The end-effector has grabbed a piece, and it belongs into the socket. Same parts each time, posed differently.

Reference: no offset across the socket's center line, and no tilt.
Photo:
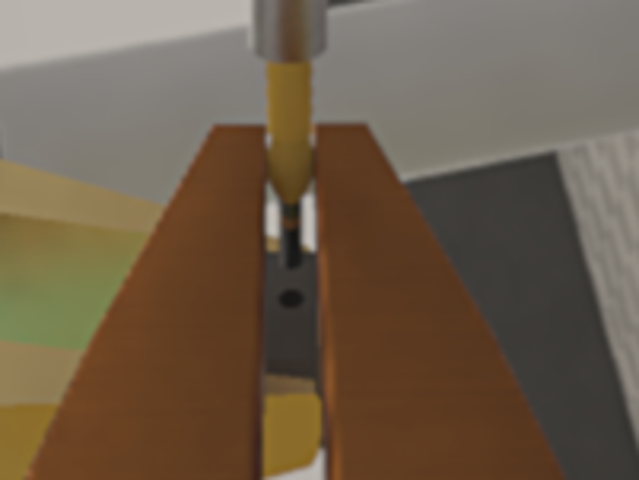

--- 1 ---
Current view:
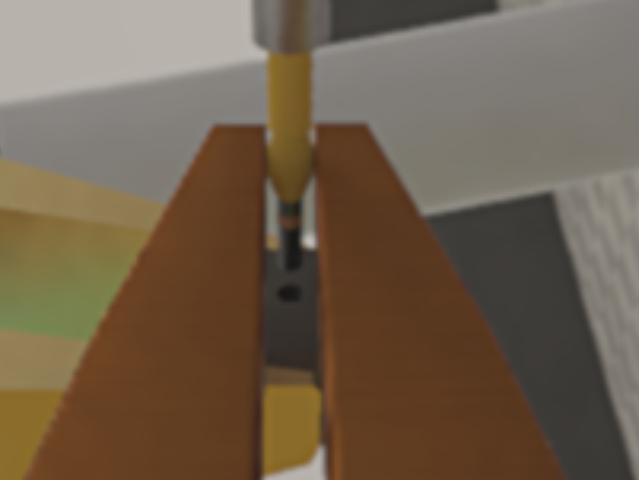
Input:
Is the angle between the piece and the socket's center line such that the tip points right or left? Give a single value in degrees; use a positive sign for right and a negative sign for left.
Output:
0
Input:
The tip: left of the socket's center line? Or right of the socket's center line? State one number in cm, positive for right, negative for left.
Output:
0.0
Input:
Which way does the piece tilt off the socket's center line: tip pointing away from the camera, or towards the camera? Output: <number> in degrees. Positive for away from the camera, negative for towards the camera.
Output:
0
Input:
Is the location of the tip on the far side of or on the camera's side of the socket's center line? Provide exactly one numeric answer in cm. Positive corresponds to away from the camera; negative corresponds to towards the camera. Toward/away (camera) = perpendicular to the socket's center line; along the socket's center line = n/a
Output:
0.0
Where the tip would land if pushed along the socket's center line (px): [290, 293]
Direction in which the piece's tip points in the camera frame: [0.00, 0.91, 0.42]

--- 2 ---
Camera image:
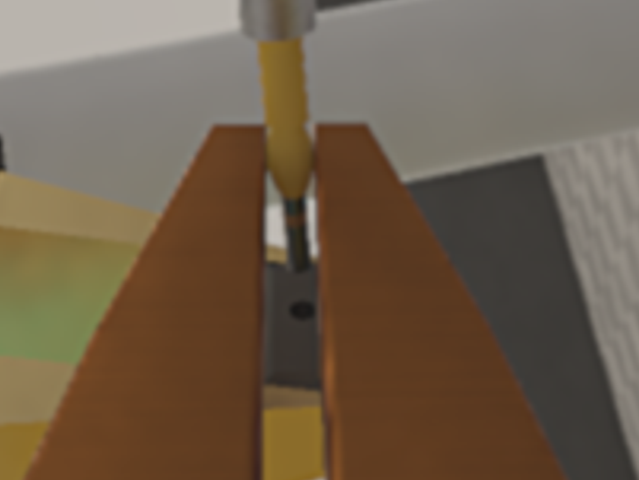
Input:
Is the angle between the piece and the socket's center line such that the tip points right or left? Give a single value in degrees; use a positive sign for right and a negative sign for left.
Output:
4
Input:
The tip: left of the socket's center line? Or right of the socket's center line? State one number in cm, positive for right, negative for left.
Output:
0.0
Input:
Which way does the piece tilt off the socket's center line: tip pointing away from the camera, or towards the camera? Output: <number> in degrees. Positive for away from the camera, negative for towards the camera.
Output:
-8
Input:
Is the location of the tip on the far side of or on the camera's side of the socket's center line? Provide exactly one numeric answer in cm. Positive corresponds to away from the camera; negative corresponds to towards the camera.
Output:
-0.1
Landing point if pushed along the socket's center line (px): [300, 316]
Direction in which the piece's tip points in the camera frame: [0.07, 0.94, 0.34]

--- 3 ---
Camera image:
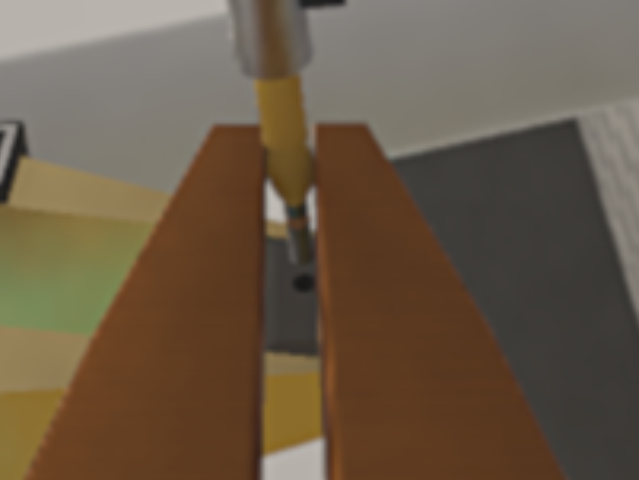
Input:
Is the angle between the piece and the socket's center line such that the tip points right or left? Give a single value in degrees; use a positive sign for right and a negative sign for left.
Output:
4
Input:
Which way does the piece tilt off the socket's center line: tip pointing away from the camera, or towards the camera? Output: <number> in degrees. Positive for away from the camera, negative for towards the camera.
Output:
3
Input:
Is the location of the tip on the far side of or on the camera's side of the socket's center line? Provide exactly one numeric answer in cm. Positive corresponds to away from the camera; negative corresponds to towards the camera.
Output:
-0.9
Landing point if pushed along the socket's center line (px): [306, 325]
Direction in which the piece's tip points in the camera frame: [0.10, 0.83, 0.55]

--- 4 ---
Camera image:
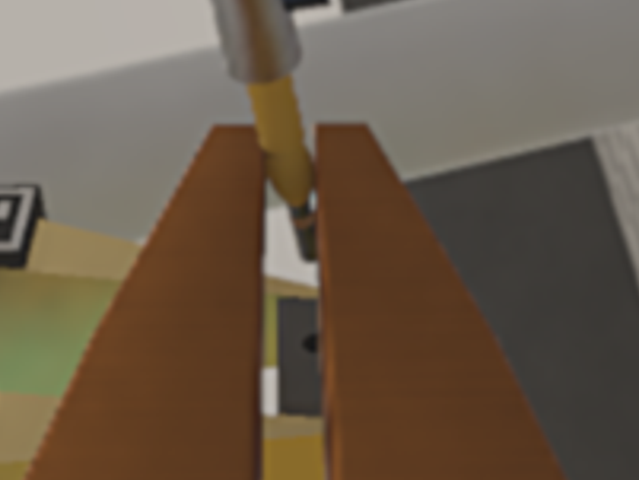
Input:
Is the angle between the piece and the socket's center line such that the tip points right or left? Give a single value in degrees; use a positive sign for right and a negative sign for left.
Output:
7
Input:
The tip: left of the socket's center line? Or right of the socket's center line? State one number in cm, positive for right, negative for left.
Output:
0.0
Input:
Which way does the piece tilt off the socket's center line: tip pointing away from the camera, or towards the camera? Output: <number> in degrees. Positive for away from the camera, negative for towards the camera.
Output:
4
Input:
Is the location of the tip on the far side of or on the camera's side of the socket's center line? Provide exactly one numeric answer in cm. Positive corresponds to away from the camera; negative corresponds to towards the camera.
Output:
-0.8
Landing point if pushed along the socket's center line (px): [320, 383]
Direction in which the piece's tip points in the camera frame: [0.17, 0.81, 0.56]

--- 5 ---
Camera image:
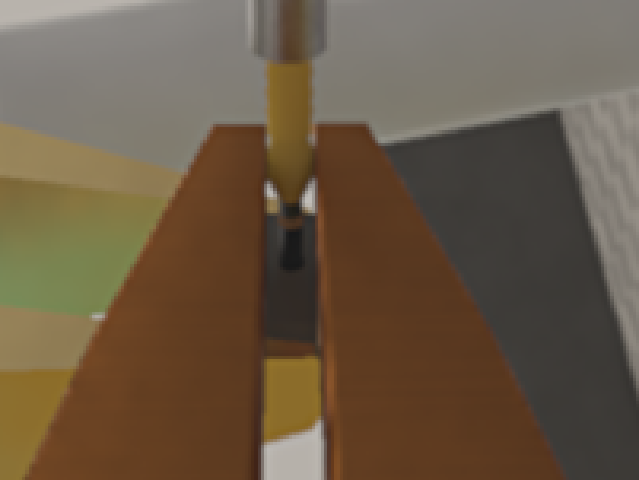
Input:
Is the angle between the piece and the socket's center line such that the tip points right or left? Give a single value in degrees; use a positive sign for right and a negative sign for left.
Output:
0
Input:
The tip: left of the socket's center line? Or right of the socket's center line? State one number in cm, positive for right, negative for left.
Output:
0.0
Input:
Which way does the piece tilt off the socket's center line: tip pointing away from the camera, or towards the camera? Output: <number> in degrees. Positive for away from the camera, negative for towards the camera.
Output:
-2
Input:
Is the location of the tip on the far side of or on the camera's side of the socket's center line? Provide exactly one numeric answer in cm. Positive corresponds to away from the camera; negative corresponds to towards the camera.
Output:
0.0
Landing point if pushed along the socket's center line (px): [291, 261]
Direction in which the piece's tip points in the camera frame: [0.00, 0.88, 0.47]

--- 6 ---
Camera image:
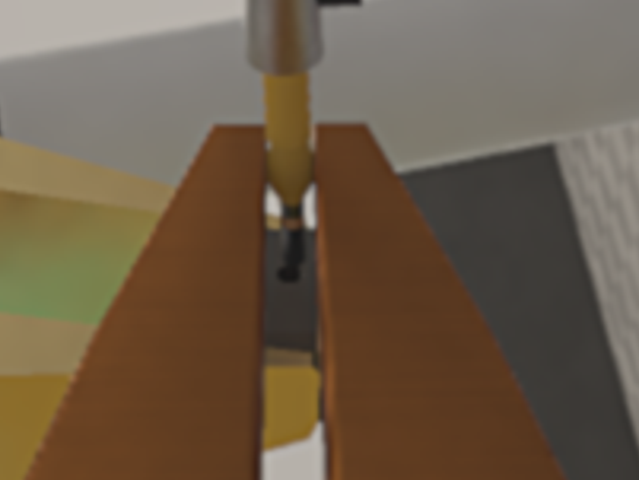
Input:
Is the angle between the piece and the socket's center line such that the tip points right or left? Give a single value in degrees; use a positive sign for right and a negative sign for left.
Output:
2
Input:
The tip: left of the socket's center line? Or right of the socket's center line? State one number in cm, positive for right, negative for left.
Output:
0.1
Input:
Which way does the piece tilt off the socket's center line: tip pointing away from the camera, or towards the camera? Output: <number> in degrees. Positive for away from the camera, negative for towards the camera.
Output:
4
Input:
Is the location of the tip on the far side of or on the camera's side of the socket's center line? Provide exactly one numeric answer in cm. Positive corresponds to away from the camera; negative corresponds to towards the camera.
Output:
-0.2
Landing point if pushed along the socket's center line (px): [294, 282]
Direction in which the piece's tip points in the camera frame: [0.03, 0.85, 0.53]

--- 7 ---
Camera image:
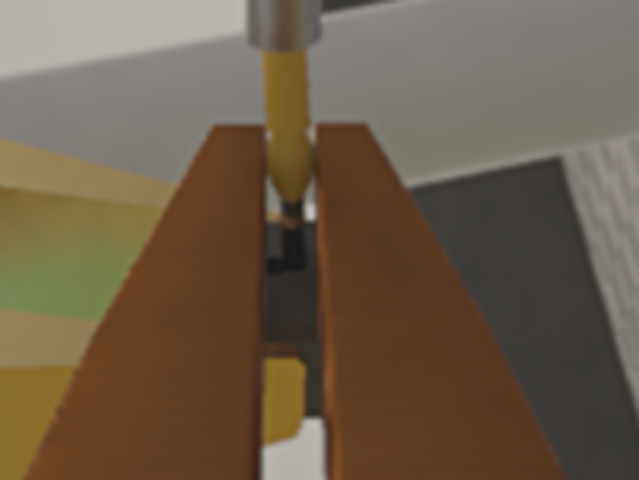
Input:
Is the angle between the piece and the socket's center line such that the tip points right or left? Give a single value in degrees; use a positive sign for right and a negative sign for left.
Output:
1
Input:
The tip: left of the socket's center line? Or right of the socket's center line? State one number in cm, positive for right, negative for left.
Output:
0.3
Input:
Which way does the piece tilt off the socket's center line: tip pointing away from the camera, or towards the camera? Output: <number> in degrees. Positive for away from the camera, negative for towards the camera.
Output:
-2
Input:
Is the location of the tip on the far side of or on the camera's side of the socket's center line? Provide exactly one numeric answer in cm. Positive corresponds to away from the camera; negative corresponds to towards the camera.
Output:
0.0
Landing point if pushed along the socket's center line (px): [295, 264]
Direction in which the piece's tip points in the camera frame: [0.04, 0.91, 0.41]
